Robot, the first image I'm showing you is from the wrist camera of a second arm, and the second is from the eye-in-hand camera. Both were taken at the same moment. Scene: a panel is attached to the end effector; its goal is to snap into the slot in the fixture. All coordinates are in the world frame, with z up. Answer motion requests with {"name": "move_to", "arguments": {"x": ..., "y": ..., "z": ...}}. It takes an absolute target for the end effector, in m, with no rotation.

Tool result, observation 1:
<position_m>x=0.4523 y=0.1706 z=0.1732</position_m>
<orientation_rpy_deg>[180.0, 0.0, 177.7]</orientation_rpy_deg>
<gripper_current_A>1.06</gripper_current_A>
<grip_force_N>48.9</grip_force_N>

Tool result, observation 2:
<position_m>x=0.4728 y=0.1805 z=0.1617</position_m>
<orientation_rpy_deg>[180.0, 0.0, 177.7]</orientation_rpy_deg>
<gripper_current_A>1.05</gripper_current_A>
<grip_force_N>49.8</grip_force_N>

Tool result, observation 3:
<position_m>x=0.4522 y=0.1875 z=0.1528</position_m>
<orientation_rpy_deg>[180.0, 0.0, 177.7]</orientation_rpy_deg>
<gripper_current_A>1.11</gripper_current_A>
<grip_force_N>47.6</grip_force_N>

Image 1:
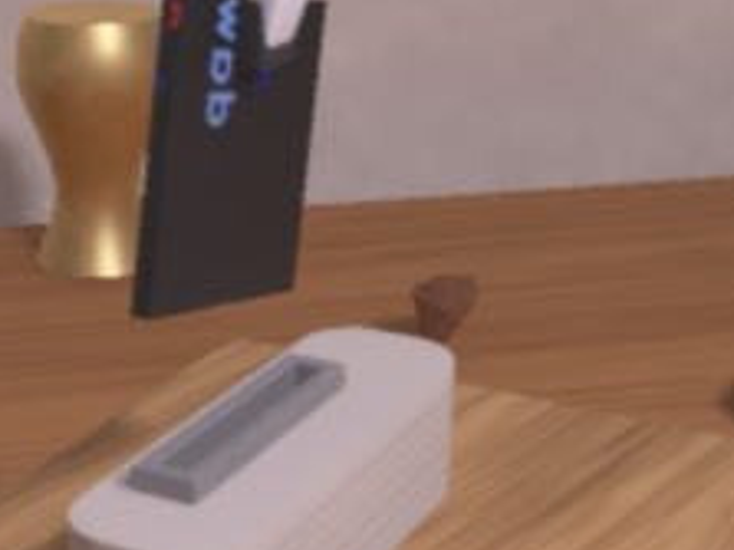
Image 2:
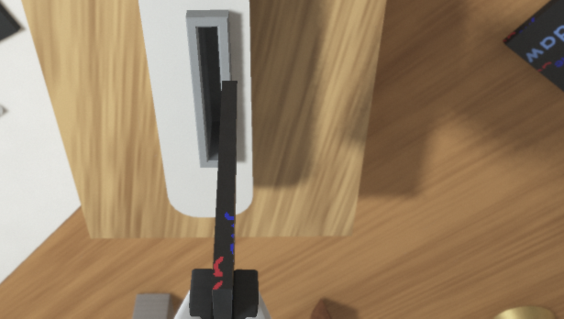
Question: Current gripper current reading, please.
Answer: 1.11 A

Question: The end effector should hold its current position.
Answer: {"name": "move_to", "arguments": {"x": 0.4522, "y": 0.1875, "z": 0.1528}}

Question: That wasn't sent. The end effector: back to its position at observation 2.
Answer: {"name": "move_to", "arguments": {"x": 0.4728, "y": 0.1805, "z": 0.1617}}
